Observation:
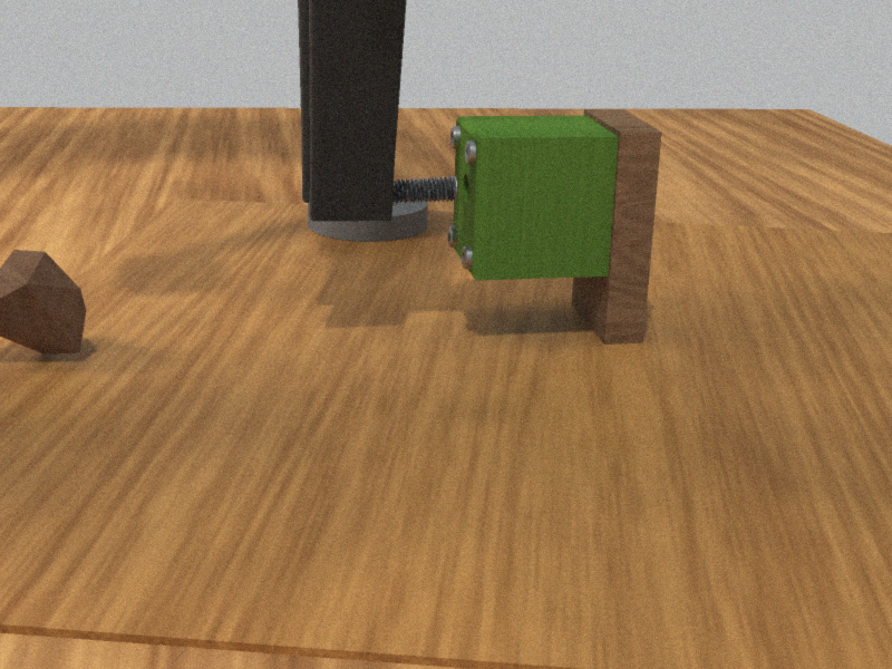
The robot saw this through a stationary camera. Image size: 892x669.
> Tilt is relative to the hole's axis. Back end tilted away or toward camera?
away
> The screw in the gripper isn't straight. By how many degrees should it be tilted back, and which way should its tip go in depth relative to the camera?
4°, tip away from the camera
